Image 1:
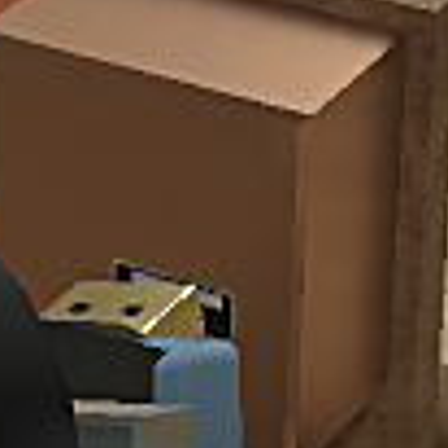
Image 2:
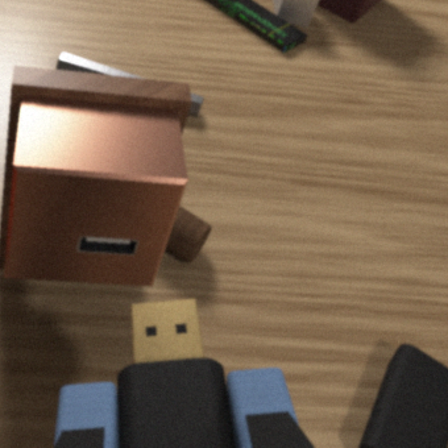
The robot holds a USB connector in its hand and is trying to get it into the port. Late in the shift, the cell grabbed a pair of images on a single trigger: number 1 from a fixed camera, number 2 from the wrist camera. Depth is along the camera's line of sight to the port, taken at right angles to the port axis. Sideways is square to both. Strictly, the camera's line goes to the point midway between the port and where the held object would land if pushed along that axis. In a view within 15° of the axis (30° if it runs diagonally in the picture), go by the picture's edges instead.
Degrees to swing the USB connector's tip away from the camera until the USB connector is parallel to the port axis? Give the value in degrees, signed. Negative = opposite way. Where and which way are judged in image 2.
0
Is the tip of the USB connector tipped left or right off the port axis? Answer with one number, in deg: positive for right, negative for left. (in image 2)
0
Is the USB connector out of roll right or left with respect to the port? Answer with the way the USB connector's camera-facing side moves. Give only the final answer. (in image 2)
left
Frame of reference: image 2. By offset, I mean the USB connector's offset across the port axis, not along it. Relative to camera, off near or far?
Near
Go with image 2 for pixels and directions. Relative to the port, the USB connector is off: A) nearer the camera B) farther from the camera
A
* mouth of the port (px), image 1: (172, 302)
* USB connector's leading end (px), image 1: (142, 305)
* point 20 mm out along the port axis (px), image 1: (67, 395)
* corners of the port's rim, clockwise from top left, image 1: (115, 262), (231, 296), (229, 342), (114, 307)
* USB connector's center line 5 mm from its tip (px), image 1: (114, 330)
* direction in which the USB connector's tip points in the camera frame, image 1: [0.52, -0.31, 0.80]
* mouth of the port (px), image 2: (107, 245)
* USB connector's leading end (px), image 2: (164, 307)
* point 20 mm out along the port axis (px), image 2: (109, 332)
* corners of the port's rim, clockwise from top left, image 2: (81, 237), (137, 240), (133, 254), (78, 250)
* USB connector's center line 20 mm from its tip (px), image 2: (174, 422)
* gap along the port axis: 21.6 mm
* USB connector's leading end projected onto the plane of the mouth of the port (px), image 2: (155, 212)
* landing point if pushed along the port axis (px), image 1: (255, 206)
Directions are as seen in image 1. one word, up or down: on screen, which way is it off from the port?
up
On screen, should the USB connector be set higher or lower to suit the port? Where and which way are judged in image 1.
lower
